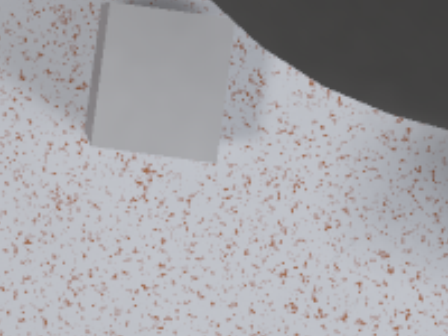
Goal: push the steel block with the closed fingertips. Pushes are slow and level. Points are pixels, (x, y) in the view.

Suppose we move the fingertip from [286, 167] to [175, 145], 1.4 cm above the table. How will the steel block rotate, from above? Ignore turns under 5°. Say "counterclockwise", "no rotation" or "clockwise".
clockwise
